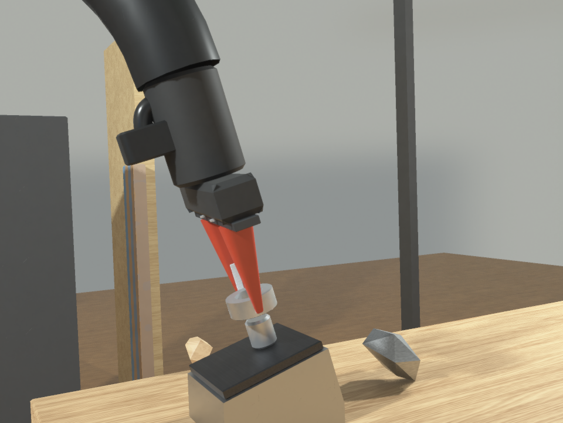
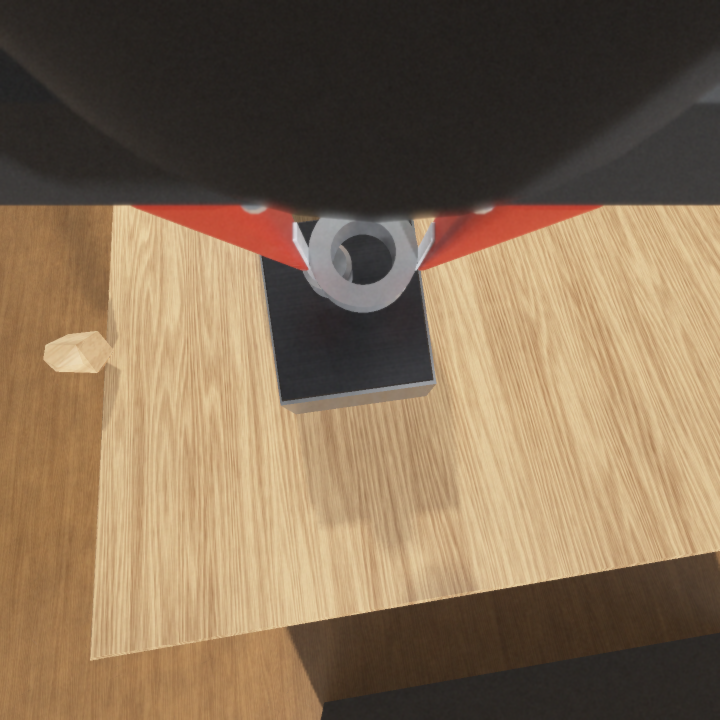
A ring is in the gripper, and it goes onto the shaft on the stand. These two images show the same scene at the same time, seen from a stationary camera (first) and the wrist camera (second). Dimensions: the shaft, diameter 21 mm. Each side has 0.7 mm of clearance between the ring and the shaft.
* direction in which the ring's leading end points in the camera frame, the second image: [0.00, 0.00, 1.00]
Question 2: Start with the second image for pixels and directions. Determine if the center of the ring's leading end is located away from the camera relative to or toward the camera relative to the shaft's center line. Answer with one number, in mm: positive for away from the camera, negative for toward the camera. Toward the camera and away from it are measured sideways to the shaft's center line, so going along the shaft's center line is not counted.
-5.8
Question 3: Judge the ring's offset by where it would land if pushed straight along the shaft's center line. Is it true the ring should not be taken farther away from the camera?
No
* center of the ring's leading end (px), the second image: (362, 263)
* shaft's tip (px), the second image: (326, 263)
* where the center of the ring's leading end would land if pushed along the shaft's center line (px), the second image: (362, 271)
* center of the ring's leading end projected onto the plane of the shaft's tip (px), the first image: (258, 323)
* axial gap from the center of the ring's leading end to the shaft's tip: 11.8 mm
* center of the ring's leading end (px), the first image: (254, 309)
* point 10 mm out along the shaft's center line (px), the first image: (253, 306)
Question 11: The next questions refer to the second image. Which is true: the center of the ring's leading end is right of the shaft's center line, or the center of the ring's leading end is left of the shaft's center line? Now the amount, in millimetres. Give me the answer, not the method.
right, 14.4 mm
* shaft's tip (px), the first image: (256, 317)
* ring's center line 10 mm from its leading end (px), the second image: (363, 255)
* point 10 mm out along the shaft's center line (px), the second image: (323, 256)
